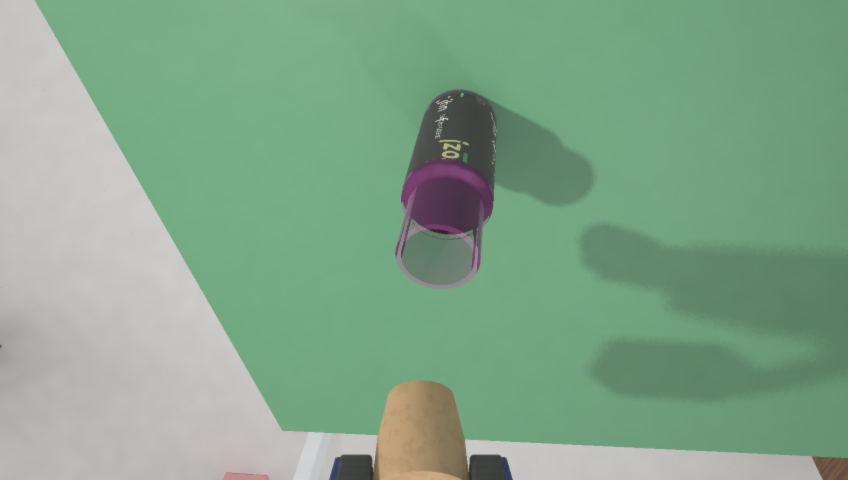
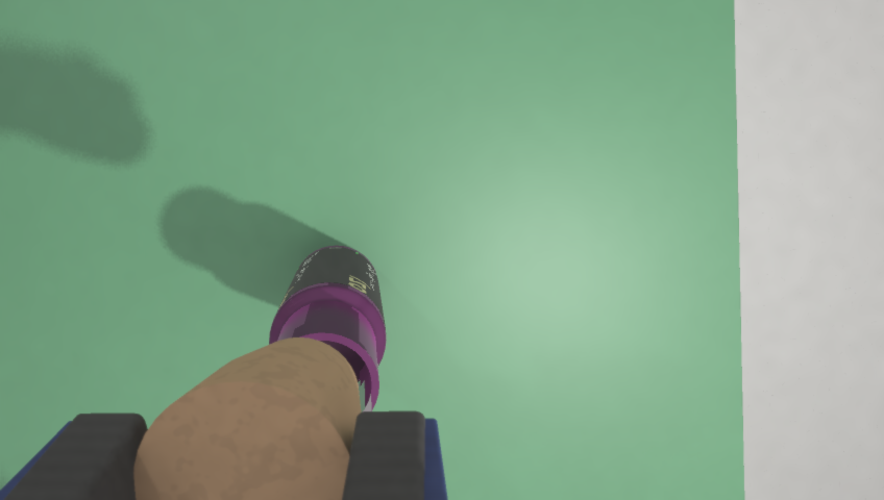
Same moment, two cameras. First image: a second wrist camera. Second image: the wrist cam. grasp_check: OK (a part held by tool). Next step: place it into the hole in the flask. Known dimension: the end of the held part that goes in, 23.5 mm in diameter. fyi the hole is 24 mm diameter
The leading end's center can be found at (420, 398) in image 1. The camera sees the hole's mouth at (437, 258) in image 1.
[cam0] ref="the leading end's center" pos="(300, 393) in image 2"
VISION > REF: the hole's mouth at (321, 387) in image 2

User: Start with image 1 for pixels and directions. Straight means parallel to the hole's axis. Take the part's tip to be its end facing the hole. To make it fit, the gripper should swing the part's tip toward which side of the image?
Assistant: Right

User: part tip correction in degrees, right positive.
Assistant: 8

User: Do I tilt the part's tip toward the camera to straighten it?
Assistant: No.

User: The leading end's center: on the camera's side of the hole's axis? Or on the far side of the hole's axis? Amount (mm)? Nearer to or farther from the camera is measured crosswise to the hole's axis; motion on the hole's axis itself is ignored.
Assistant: 18 mm to the far side

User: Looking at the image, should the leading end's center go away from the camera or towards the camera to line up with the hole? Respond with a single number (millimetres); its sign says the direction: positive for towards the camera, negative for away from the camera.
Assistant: +18
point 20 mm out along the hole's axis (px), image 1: (430, 303)
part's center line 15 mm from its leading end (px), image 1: (420, 449)
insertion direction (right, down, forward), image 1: [0.13, -0.63, 0.76]
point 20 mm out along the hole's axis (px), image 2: (315, 430)
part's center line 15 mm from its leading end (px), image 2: (273, 439)
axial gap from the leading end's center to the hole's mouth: 40 mm
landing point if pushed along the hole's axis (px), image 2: (318, 315)
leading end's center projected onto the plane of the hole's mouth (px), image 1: (436, 297)
